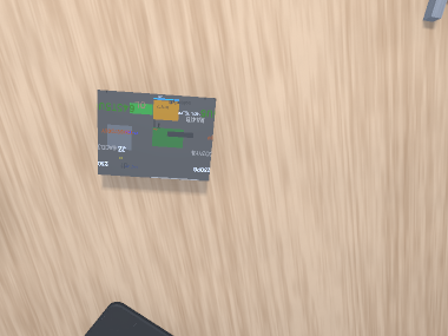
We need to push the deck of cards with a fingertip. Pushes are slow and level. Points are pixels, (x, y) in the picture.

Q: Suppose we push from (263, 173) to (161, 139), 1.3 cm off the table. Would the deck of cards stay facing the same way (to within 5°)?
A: Yes
